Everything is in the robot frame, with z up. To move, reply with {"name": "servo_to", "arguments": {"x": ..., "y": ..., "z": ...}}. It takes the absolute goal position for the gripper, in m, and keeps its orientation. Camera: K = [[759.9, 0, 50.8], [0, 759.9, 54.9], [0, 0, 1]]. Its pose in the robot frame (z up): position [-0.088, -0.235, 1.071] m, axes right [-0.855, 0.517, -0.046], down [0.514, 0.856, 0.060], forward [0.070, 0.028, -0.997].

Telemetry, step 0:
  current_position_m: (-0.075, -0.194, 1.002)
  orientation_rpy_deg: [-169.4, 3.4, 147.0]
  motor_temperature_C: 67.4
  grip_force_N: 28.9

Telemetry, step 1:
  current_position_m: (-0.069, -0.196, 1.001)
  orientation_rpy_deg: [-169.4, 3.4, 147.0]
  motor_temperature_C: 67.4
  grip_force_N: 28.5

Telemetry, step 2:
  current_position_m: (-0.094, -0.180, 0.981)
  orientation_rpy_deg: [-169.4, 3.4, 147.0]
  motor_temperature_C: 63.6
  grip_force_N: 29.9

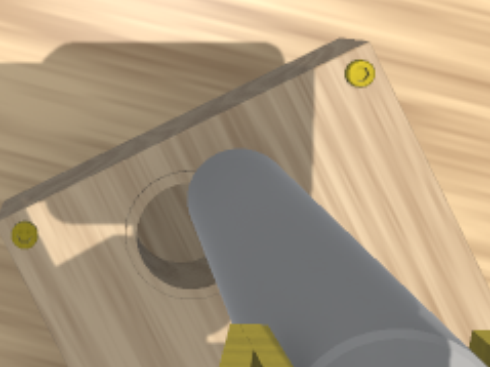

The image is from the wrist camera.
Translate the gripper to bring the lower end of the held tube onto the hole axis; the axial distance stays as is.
{"name": "servo_to", "arguments": {"x": -0.080, "y": -0.178, "z": 0.981}}

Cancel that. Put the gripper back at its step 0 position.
{"name": "servo_to", "arguments": {"x": -0.075, "y": -0.194, "z": 1.002}}

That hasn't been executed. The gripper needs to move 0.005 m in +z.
{"name": "servo_to", "arguments": {"x": -0.094, "y": -0.180, "z": 0.986}}
